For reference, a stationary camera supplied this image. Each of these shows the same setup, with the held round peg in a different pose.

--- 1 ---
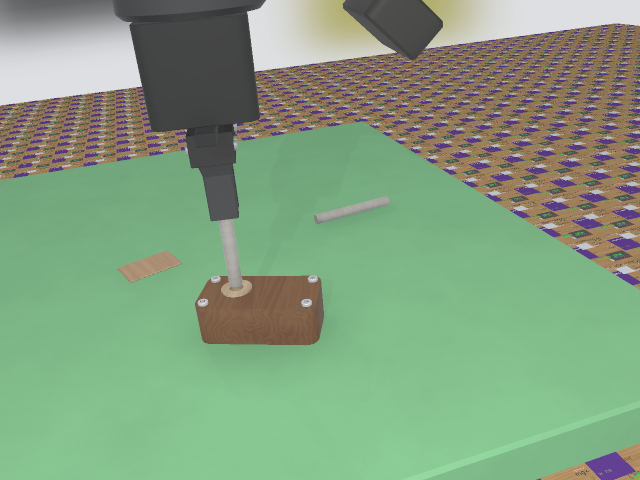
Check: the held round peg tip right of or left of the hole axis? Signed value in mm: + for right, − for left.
0.0
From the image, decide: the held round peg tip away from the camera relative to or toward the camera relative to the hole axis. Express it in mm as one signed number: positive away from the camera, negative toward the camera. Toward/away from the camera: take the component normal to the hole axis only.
0.0
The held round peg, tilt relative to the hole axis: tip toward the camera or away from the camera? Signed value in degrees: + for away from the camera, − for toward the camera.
0.0
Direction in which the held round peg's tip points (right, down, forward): [0.08, 0.89, 0.44]
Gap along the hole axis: 0.1 mm

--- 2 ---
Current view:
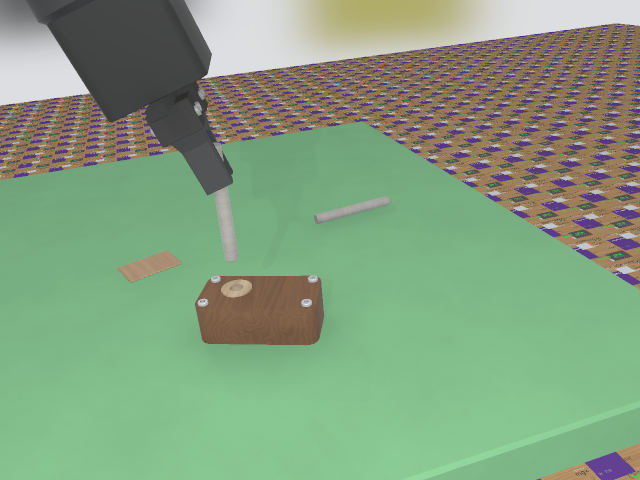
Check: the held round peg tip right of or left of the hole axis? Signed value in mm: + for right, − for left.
0.1
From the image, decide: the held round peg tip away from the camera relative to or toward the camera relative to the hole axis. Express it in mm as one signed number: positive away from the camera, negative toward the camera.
0.0
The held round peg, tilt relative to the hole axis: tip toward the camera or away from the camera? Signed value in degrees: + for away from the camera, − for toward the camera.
0.0
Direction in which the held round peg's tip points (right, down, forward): [0.08, 0.89, 0.44]
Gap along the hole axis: 18.5 mm

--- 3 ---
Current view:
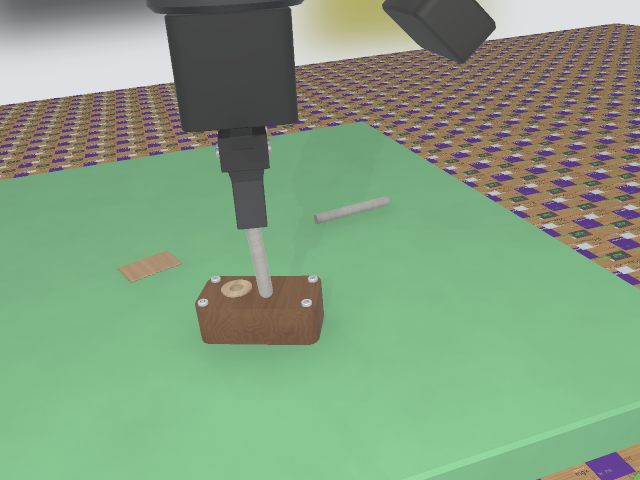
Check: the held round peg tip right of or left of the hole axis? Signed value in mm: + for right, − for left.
17.4
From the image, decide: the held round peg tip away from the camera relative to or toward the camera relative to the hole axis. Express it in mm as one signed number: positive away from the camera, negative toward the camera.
-21.1
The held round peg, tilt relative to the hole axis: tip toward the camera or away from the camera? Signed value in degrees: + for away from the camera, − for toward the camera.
1.5
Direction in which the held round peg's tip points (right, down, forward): [0.13, 0.87, 0.47]
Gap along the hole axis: 2.8 mm

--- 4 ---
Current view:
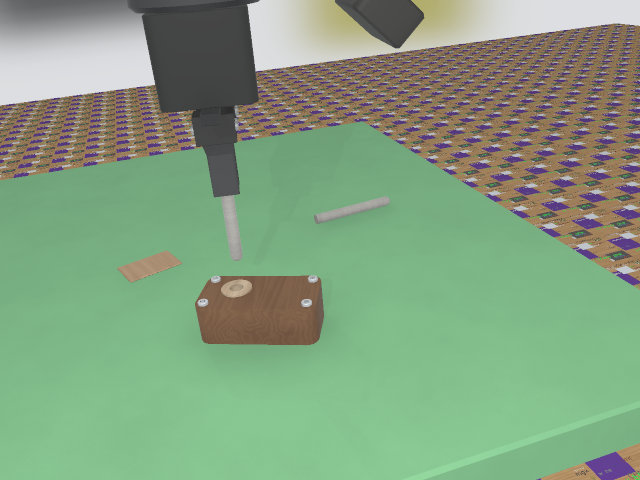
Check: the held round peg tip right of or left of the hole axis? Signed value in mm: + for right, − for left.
3.3
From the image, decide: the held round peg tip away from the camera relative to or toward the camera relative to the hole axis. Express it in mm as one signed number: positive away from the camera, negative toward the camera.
34.2
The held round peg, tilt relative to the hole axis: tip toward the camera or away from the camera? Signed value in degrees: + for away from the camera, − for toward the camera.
0.0
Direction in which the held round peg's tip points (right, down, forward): [0.08, 0.89, 0.44]
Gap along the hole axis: 1.1 mm

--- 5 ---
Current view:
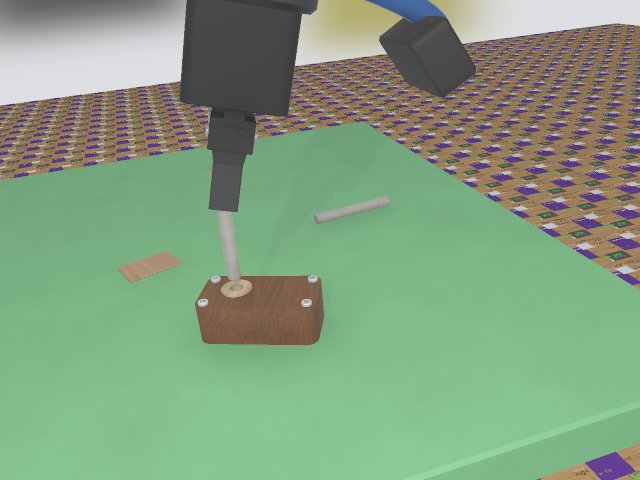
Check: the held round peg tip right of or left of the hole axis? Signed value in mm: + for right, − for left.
-0.2
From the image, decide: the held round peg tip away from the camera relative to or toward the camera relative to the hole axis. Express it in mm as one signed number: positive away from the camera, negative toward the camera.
0.0
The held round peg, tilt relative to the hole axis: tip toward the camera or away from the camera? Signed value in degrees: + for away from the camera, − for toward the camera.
0.4
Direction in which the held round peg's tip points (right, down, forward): [0.07, 0.89, 0.45]
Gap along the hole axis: 5.4 mm

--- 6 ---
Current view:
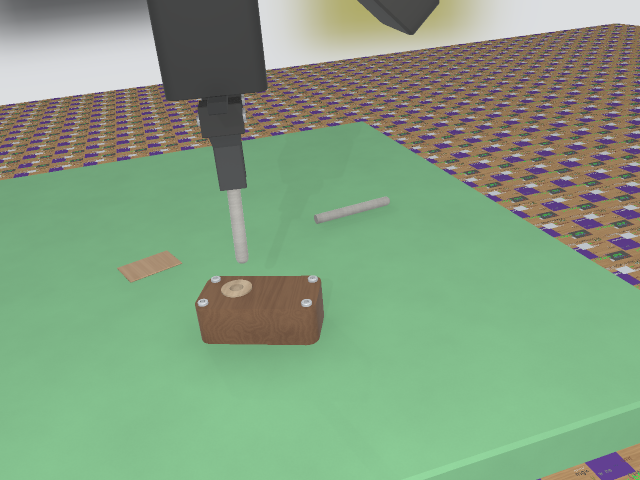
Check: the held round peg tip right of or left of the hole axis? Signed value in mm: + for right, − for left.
6.3
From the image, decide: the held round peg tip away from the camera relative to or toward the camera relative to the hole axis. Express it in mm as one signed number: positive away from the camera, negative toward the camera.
11.8
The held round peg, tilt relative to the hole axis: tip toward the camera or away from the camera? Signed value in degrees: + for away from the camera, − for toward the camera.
-11.7
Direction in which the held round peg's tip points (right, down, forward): [0.09, 0.96, 0.25]
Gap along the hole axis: 9.9 mm

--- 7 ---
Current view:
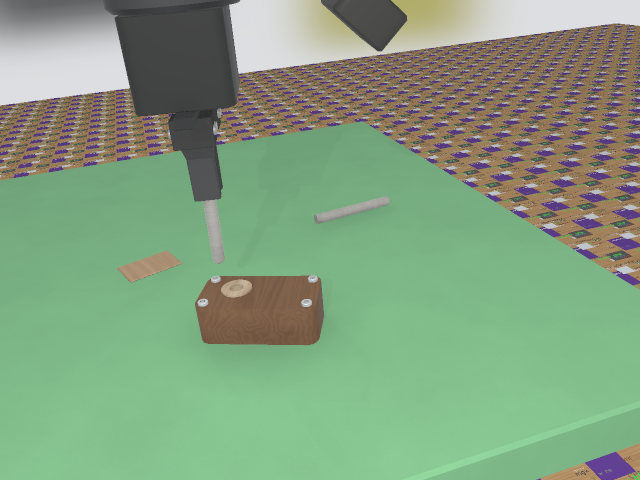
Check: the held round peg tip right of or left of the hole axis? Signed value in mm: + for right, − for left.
-8.1
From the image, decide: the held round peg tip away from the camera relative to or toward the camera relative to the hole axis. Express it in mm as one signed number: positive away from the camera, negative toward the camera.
33.5
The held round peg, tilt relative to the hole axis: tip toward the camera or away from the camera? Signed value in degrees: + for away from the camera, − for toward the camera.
3.3
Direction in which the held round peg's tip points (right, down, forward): [0.05, 0.87, 0.49]
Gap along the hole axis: 1.9 mm

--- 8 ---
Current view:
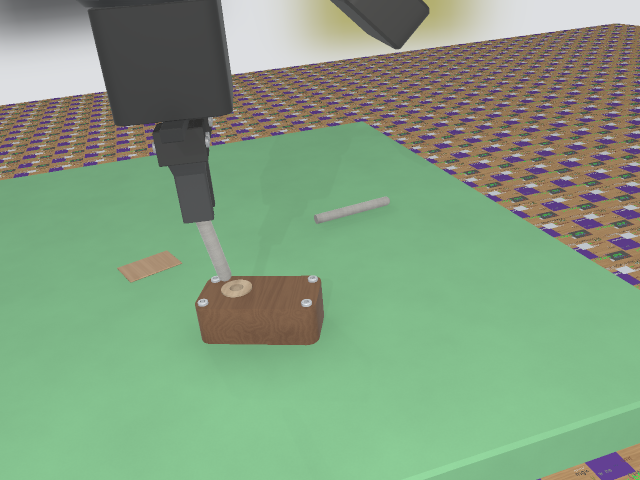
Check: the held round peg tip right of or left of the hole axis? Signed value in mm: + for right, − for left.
-5.1
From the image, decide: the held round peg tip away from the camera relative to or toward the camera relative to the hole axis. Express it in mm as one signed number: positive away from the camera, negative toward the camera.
-5.6
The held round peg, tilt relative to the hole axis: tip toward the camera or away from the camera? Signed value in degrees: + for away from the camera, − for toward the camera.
9.8
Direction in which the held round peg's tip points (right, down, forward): [0.20, 0.77, 0.61]
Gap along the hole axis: 10.1 mm
